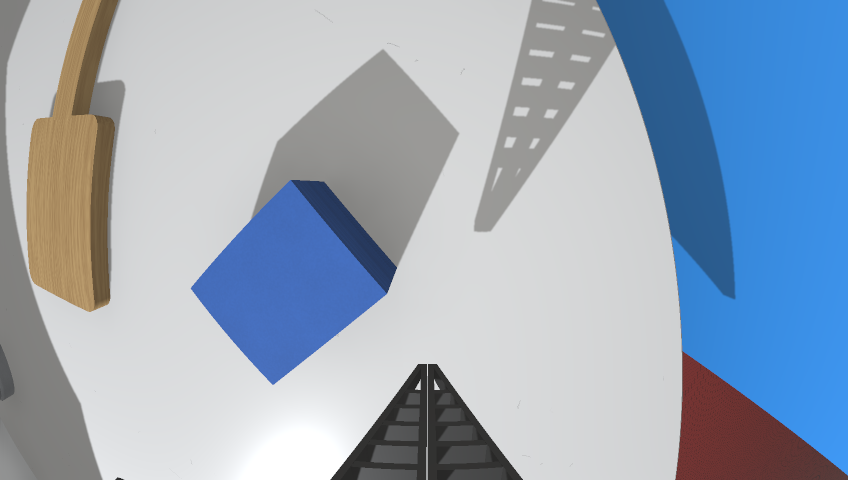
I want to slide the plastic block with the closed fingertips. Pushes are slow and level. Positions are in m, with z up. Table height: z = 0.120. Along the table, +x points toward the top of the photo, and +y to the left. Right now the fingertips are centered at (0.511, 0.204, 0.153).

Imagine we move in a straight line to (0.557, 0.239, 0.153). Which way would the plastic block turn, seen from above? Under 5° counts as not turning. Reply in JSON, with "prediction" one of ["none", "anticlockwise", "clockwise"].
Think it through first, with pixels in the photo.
The push goes from (427, 369) to (318, 238).
In the photo, it goes mostly up.
The center of mass is at (296, 278). Projected to the push's height, it's at (282, 288).
The push's line passes right of the center of mass.
Pushing up, right of the center of mass, turns it counterclockwise.
Answer: {"prediction": "anticlockwise"}

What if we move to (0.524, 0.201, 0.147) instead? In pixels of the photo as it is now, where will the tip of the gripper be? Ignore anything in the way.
(434, 328)
